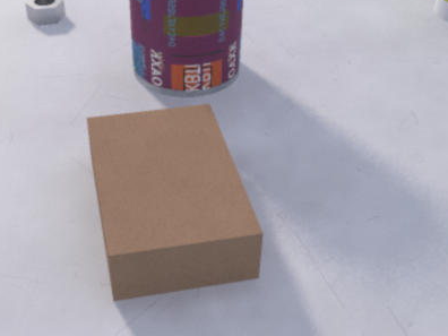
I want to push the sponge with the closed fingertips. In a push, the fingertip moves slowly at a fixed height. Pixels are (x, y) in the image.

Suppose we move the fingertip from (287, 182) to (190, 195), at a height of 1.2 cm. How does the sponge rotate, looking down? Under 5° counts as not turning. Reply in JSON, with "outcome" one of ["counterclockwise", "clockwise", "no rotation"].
{"outcome": "no rotation"}
